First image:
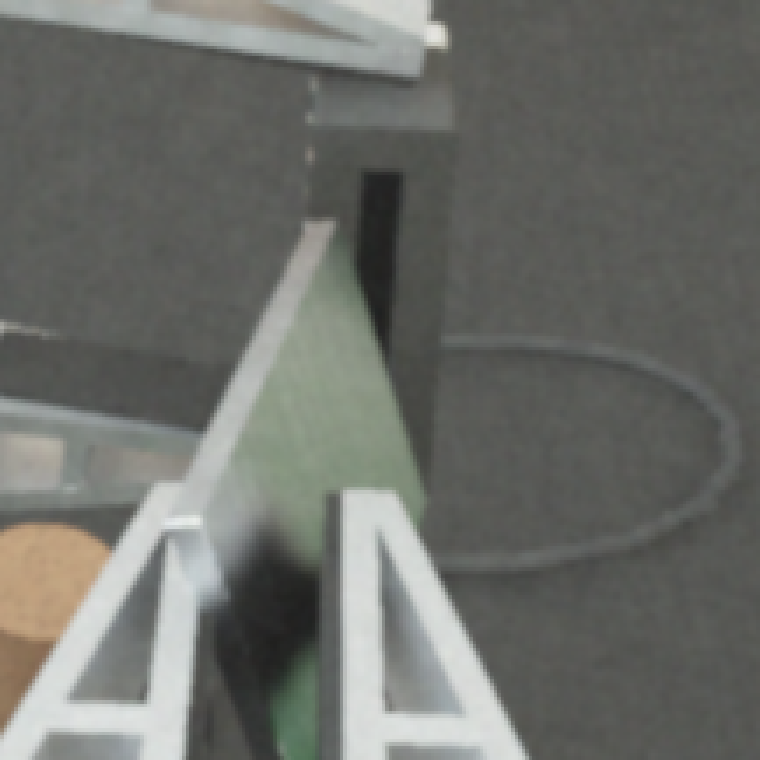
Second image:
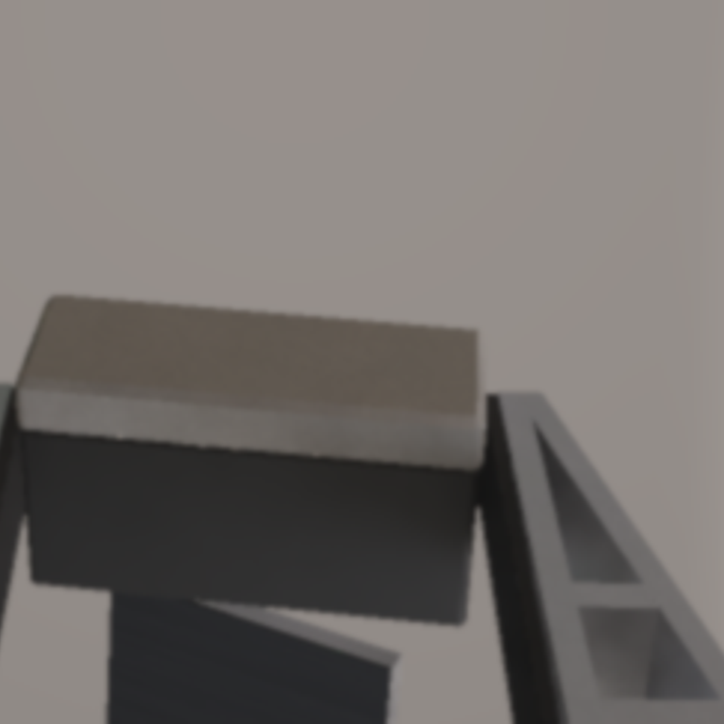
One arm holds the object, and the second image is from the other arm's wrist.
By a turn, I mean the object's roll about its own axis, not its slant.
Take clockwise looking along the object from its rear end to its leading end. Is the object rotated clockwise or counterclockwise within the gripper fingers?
counterclockwise
